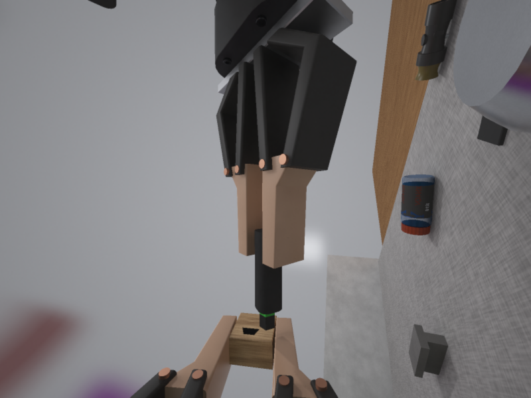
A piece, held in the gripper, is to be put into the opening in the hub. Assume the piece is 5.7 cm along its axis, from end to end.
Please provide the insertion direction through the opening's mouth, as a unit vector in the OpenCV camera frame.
[0.02, 1.00, 0.02]
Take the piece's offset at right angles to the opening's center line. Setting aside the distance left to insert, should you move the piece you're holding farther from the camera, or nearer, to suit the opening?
Farther
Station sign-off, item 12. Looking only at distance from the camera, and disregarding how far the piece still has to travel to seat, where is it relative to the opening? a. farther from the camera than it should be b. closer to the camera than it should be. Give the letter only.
b
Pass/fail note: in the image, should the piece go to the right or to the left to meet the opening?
To the left
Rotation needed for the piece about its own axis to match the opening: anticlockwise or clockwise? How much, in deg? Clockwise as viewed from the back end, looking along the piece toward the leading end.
clockwise, 33°
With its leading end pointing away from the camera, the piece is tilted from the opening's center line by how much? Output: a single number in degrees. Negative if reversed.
0
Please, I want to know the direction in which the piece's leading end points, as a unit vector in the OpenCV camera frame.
[0.00, 1.00, 0.02]
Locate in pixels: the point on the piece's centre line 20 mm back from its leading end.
(268, 293)
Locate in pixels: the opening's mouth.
(249, 331)
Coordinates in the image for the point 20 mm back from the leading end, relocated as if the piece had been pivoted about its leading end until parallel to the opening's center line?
(268, 293)
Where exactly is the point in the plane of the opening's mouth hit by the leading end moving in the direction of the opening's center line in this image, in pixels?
(268, 334)
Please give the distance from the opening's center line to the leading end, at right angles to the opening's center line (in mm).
12 mm
